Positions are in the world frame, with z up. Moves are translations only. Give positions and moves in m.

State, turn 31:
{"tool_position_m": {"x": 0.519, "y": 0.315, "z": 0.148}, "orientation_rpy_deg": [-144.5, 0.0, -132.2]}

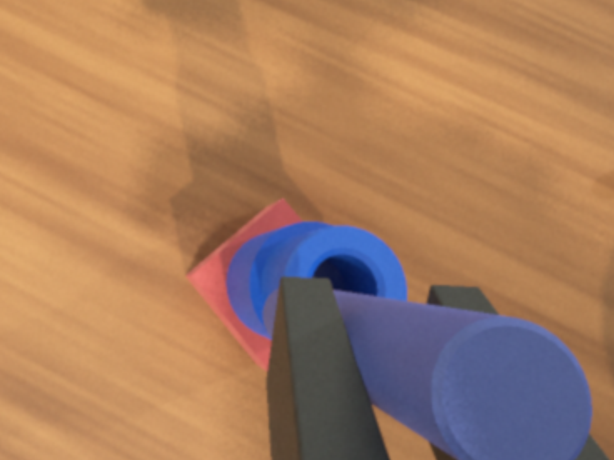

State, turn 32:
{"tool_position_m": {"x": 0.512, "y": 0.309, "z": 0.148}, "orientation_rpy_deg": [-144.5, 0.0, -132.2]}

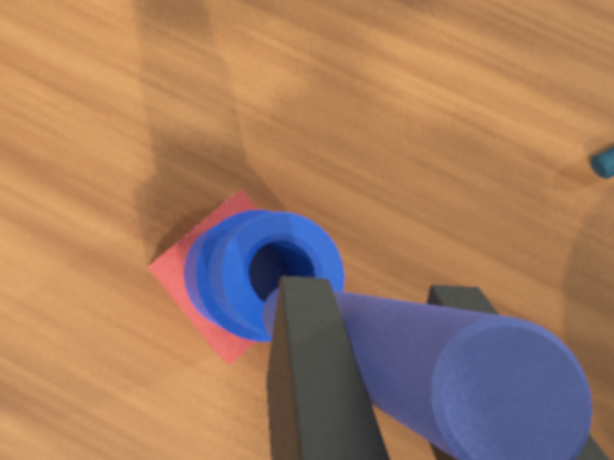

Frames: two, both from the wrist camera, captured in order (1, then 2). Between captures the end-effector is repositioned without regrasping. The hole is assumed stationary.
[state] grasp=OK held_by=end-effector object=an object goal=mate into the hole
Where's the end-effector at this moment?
{"x": 0.512, "y": 0.309, "z": 0.148}

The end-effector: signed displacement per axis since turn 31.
{"x": -0.007, "y": -0.006, "z": 0.000}
